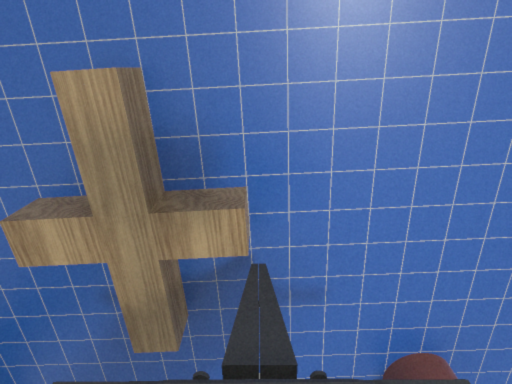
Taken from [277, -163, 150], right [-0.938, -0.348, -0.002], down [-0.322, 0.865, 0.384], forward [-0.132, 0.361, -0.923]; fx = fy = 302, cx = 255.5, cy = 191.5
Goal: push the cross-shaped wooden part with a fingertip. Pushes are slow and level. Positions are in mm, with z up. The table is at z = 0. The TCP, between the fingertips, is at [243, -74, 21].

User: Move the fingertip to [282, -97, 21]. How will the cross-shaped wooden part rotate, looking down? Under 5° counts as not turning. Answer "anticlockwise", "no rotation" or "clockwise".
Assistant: anticlockwise

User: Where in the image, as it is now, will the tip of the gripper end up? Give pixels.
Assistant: [199, 204]
